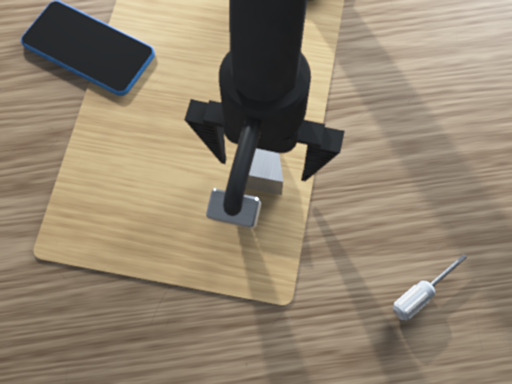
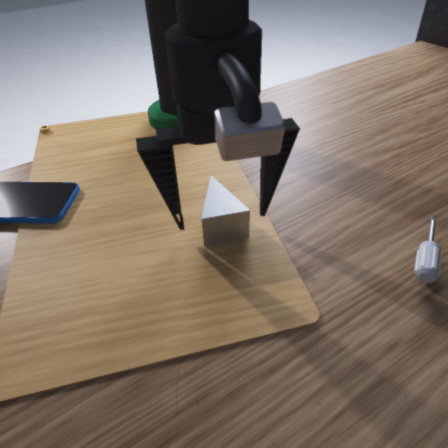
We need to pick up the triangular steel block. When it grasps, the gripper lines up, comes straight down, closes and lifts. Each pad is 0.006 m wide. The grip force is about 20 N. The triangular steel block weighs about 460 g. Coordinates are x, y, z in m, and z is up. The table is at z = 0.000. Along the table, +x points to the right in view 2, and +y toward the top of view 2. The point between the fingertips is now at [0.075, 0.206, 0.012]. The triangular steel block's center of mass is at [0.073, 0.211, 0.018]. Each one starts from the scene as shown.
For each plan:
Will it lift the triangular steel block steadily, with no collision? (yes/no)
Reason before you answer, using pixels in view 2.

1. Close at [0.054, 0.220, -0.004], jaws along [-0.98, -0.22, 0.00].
Open fingertips: [168, 232] and [240, 219]
Their height above the table: -0.004 m
Way in: a finger hits the table at [166, 228].
Answer: no

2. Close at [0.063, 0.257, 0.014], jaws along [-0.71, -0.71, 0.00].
Open fingertips: [185, 206] and [236, 175]
Their height above the table: 0.014 m
Way in: clear.
The fingers overlap it by 0.022 m from their tips.
They meet a corner or a slope.
That's too steep for friction to hold.
Answer: no

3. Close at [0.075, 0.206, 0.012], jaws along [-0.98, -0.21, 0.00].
Open fingertips: [184, 227] and [260, 215]
Their height above the table: 0.012 m
Way in: clear.
The fingers overlap it by 0.024 m from their tips.
Width at the pads: 0.036 m
Once gripped, the pads press on it about 20° from head-on.
Weight: about 460 g
Center of mass: [221, 214], 0.005 m horizontally from the middle of where it's gripped
The pads can hold that.
Answer: yes

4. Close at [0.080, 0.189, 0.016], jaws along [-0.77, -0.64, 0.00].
Open fingertips: [196, 249] and [257, 213]
Their height above the table: 0.016 m
Way in: clear.
The fingers overlap it by 0.021 m from their tips.
They meet a corner or a slope.
That's too steep for friction to hold.
Answer: no

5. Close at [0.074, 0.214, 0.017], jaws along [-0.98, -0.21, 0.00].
Open fingertips: [183, 219] and [258, 206]
Their height above the table: 0.017 m
Way in: clear.
The fingers overlap it by 0.020 m from their tips.
Width at the pads: 0.030 m
Once gripped, the pads press on it about 20° from head-on.
Weight: about 460 g
Center of mass: [221, 214], 0.004 m horizontally from the middle of where it's gripped
The pads can hold that.
Answer: yes

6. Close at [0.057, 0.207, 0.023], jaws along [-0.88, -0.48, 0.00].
Open fingertips: [168, 226] and [239, 200]
Their height above the table: 0.023 m
Way in: clear.
The fingers overlap it by 0.013 m from their tips.
Width at the pads: 0.030 m
Once gripped, the pads press on it about 20° from head-on.
Weight: about 460 g
Center of mass: [221, 214], 0.004 m horizontally from the middle of where it's gripped
The pads can hold that.
Answer: yes
